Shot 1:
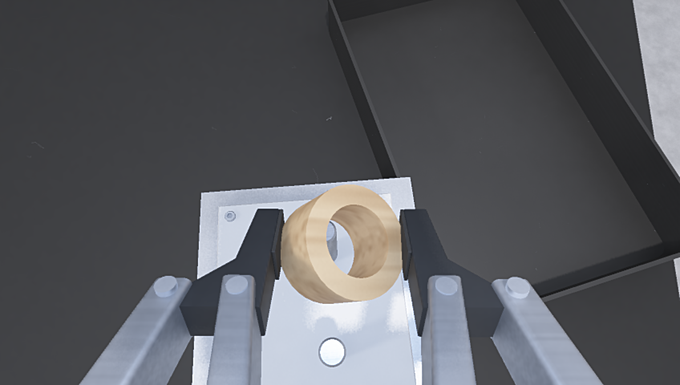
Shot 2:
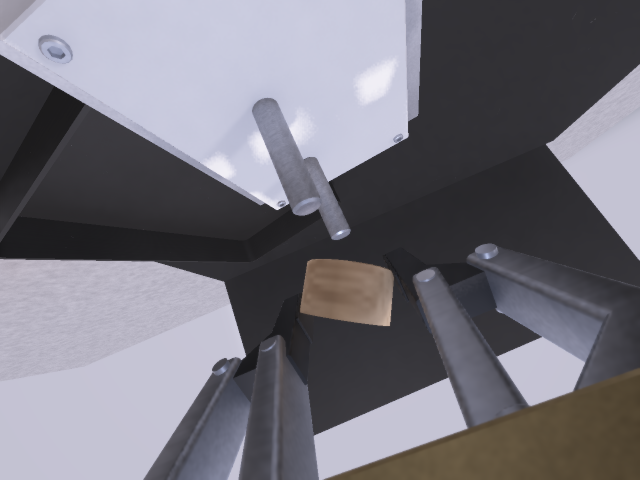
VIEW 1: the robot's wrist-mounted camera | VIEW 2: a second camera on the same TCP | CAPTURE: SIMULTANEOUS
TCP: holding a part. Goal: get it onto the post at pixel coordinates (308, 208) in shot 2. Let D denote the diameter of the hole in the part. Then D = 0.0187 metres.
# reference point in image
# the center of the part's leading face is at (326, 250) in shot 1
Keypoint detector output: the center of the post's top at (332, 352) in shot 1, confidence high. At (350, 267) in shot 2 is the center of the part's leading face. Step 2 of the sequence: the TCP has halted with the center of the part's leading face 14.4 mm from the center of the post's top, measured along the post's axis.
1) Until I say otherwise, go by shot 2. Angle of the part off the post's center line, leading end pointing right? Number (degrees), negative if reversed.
31
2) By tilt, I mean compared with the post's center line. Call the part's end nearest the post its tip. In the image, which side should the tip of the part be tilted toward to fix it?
Left
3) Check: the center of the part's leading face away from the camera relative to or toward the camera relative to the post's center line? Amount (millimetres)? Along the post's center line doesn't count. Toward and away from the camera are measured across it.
away, 27.0 mm
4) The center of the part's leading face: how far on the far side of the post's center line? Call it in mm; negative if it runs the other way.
27.0
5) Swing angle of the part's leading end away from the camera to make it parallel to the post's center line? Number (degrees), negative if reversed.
1
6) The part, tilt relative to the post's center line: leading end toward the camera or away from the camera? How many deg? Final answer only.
toward, 1°
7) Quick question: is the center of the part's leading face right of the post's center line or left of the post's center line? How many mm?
right, 4.2 mm
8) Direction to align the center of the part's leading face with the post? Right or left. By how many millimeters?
left, 4.2 mm
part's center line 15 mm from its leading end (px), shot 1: (354, 241)
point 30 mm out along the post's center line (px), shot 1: (329, 355)
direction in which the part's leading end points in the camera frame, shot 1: [-0.51, 0.27, 0.82]
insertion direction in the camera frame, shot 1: [0.00, 0.36, 0.93]
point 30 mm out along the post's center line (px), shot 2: (355, 317)
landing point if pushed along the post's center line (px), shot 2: (333, 231)
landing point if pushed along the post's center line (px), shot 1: (328, 260)
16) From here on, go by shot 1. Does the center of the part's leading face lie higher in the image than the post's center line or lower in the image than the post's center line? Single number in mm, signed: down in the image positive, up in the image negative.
-27.3
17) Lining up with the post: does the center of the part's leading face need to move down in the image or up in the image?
down
